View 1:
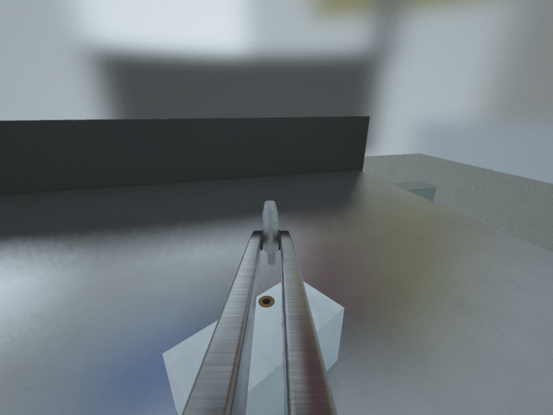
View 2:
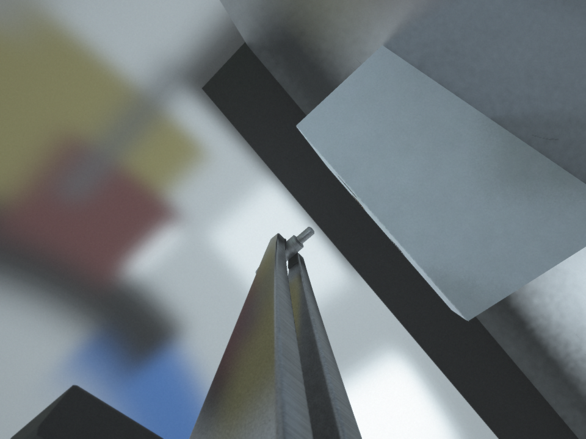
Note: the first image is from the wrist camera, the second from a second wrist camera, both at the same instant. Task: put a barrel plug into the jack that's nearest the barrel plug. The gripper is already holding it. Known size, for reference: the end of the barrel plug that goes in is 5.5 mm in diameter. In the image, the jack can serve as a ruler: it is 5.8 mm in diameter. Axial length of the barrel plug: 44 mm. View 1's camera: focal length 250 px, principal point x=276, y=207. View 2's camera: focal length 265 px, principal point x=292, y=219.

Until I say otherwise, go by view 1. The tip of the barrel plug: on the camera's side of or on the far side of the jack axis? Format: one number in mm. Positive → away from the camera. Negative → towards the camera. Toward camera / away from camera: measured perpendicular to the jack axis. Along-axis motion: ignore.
2
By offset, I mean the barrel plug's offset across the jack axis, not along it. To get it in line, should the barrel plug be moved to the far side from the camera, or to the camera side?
To the camera side, 2 mm.
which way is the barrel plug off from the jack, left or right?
right
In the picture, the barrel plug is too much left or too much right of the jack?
Too much right
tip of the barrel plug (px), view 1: x=271, y=263
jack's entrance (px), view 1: x=266, y=301
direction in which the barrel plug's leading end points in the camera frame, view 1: [0.02, 0.92, 0.38]
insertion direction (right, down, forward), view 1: [0.00, 0.92, 0.38]
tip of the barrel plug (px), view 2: x=312, y=229
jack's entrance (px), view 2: x=358, y=202
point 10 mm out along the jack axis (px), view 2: x=344, y=213
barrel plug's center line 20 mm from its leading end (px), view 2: x=287, y=250
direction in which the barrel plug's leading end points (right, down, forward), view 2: [0.74, -0.65, -0.20]
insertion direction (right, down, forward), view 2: [0.75, -0.63, -0.20]
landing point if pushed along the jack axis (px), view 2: x=353, y=196
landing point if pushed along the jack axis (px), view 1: x=272, y=299
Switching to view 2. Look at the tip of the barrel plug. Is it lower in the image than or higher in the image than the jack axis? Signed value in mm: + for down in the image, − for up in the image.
-4
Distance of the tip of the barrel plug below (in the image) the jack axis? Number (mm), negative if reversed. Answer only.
-4
